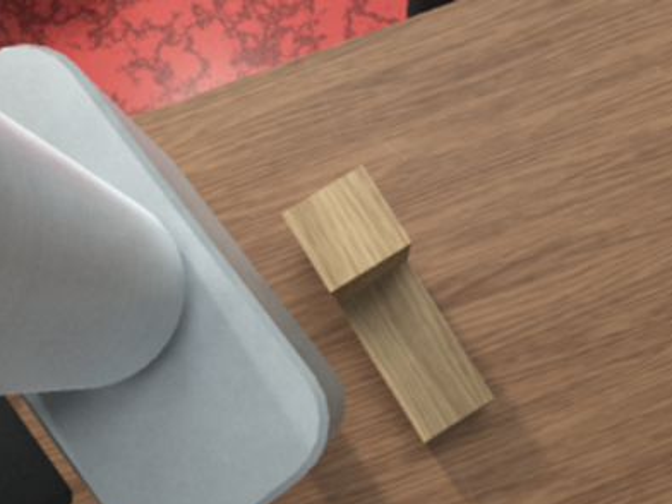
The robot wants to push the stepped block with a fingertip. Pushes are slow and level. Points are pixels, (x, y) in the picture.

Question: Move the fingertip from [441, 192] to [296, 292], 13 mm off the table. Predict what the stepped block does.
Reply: It slides, and turns counterclockwise by about 45° (seen from above).
